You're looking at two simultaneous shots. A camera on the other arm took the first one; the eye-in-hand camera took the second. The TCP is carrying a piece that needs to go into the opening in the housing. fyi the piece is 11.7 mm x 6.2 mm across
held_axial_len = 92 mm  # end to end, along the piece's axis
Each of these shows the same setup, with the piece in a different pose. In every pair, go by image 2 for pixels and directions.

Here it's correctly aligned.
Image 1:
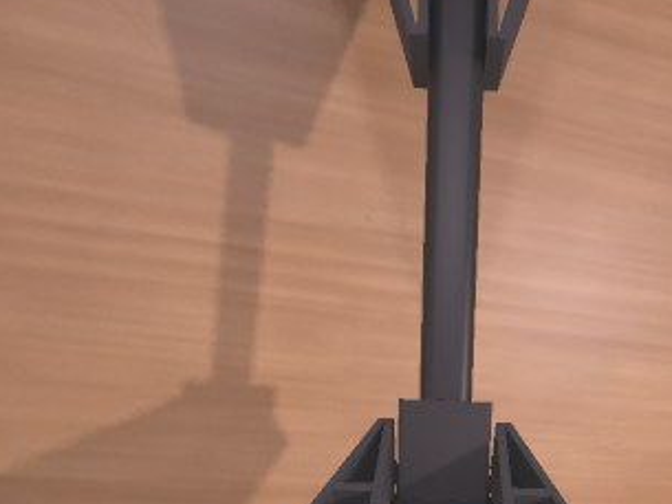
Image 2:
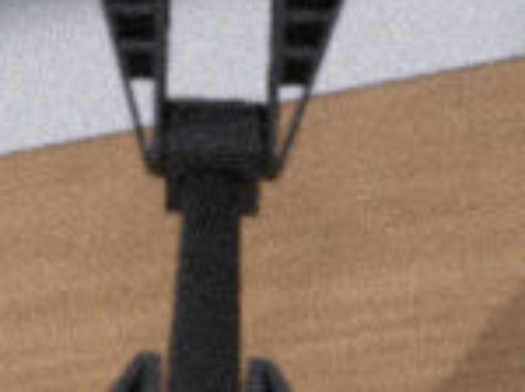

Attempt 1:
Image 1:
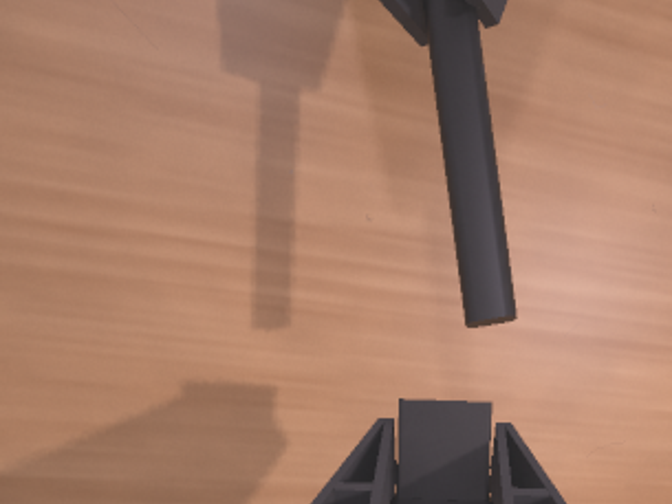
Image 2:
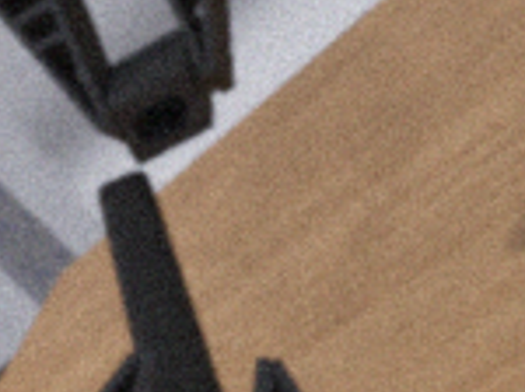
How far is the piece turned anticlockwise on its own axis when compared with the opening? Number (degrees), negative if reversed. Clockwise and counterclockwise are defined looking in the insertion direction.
-9
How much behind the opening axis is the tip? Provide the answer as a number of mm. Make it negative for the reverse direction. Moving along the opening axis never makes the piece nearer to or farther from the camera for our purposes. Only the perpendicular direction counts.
8
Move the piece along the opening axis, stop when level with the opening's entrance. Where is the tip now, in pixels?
[128, 149]

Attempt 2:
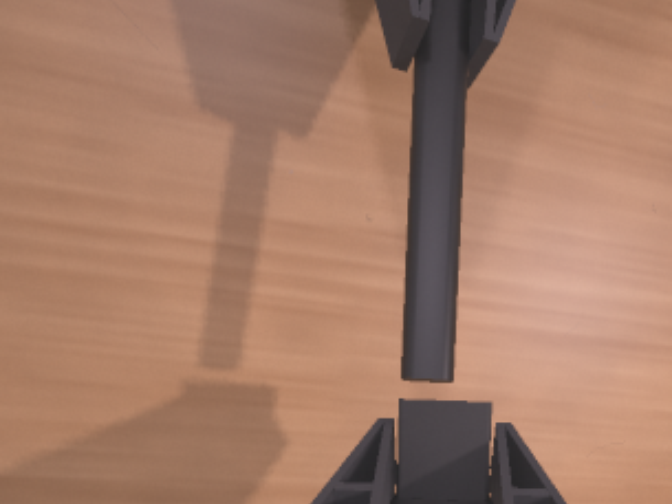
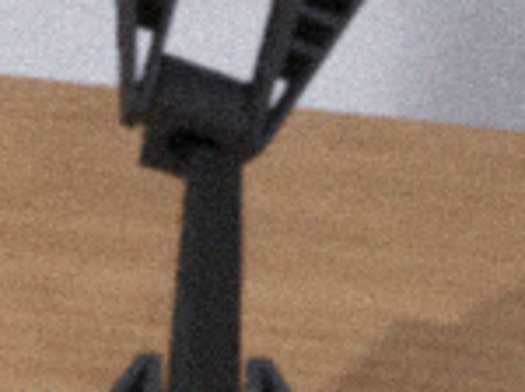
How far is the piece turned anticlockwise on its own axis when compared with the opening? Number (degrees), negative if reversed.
2
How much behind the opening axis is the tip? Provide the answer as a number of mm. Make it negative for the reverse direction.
1
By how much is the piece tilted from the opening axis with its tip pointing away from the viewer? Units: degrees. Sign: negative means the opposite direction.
-3
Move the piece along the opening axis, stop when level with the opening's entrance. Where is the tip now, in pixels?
[214, 154]
